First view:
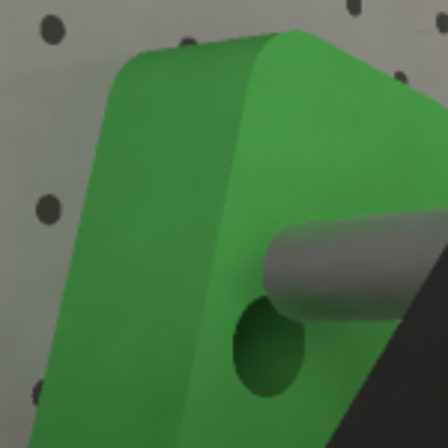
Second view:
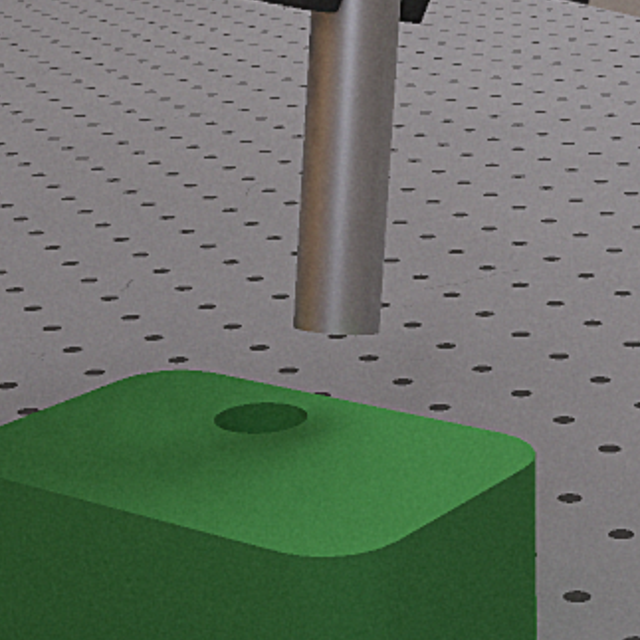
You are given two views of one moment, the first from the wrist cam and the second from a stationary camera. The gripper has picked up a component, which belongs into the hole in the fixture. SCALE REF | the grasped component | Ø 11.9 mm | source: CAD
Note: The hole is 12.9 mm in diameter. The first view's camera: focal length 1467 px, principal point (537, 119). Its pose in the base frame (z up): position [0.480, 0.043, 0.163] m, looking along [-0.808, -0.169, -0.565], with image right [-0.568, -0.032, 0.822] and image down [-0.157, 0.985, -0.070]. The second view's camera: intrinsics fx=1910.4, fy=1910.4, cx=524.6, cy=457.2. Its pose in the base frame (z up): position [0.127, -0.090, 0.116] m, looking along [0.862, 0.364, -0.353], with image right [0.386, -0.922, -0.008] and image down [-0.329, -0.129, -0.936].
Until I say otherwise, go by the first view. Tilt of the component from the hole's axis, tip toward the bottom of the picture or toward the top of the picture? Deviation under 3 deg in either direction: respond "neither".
neither
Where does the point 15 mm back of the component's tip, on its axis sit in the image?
(381, 267)
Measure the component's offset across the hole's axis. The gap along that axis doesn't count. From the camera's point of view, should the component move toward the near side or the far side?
Toward the far side.
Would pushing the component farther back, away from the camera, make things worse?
No
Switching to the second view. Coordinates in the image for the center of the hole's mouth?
(260, 417)
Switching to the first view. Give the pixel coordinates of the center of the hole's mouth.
(269, 345)
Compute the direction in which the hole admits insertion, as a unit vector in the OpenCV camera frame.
[-0.82, 0.07, 0.56]
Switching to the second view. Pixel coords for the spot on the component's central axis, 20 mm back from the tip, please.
(345, 183)
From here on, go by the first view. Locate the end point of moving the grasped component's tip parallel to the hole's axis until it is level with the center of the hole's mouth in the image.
(234, 273)
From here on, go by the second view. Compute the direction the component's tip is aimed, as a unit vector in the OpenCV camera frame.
[-0.08, 0.98, 0.18]
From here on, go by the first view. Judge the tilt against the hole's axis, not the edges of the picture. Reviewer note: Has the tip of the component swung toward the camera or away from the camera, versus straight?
The tip has swung 11° away from the camera.
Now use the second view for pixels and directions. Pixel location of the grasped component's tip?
(336, 329)
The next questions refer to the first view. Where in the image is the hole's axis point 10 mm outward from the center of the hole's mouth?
(328, 347)
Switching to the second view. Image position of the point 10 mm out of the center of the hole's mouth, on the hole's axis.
(256, 348)
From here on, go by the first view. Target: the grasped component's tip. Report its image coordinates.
(304, 272)
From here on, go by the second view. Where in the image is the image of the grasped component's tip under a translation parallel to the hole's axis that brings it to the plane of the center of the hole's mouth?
(339, 410)
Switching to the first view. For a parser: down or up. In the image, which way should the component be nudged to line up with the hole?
down
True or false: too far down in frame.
False
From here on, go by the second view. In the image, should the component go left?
Yes
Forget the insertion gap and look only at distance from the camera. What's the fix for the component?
Move it toward the camera.
